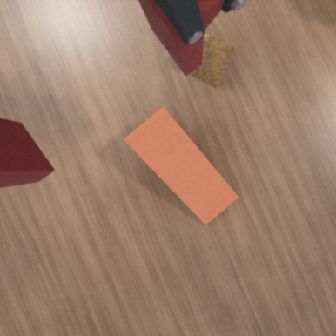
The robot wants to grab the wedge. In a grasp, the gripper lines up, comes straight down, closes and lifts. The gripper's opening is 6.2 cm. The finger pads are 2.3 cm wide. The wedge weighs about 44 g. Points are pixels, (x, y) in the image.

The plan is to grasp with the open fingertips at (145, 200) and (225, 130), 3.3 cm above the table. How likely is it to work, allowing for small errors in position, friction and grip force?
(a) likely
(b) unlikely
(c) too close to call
c
